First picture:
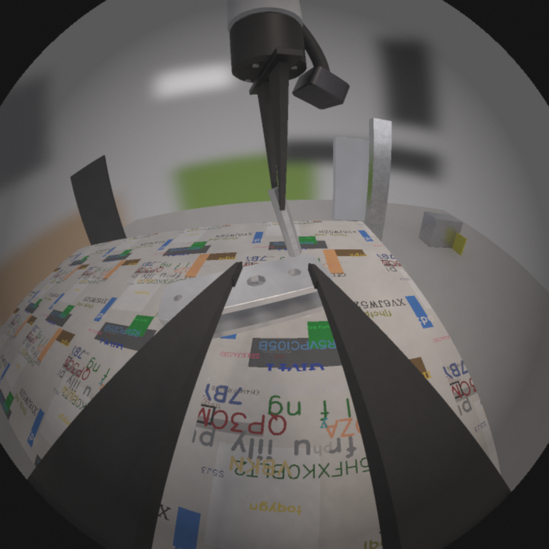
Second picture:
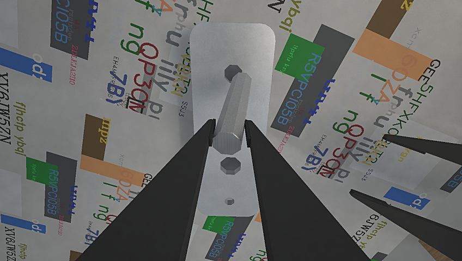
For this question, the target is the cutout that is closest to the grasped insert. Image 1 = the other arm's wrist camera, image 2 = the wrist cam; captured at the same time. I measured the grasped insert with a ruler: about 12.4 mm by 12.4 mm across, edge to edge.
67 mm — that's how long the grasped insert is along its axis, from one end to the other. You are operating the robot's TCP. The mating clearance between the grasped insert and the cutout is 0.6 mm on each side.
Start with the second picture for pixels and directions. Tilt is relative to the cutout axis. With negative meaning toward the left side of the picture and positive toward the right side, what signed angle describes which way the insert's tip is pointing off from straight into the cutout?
+8°
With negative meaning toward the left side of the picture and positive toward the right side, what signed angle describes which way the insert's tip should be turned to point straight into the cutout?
-8°
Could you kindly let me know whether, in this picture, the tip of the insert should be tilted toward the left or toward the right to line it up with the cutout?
The tip should be tilted toward the left.
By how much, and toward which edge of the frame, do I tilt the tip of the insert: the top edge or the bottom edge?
12° toward the bottom edge
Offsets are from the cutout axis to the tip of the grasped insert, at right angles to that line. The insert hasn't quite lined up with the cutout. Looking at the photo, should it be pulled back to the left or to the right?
It should be pulled back to the left.
